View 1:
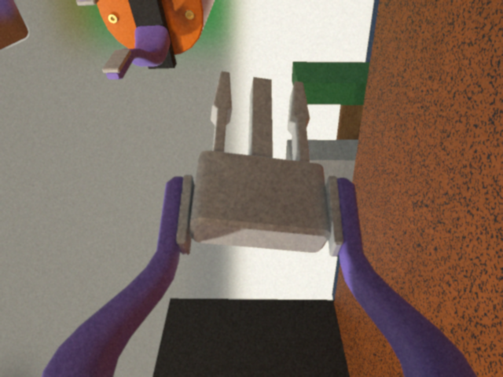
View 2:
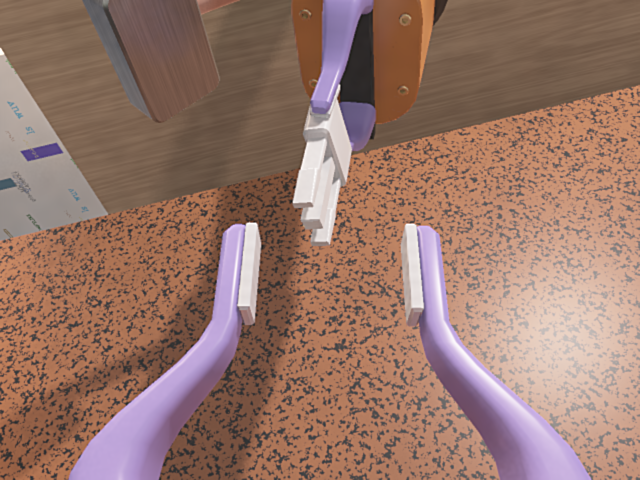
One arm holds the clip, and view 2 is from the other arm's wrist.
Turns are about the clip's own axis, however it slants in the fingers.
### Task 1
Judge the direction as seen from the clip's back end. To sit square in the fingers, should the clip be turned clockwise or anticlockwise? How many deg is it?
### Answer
10° anticlockwise
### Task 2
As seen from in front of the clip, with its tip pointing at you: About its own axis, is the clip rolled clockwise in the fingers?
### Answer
no
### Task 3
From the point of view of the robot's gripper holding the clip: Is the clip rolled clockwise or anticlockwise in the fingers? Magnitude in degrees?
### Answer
10° clockwise
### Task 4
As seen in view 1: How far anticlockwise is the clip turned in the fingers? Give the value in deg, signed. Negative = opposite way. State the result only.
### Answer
-10
